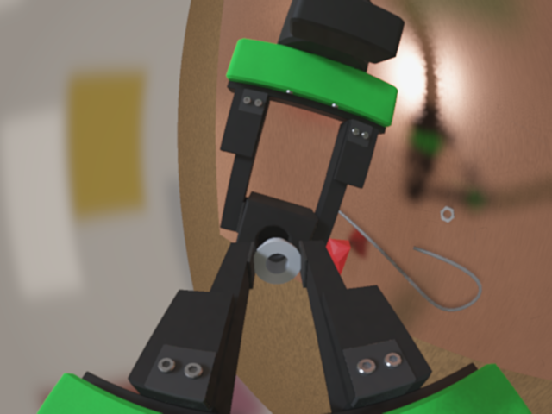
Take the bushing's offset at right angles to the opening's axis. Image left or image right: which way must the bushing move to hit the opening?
Image left
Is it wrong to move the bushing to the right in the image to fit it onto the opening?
Yes
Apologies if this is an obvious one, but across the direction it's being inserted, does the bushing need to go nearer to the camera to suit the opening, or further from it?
nearer
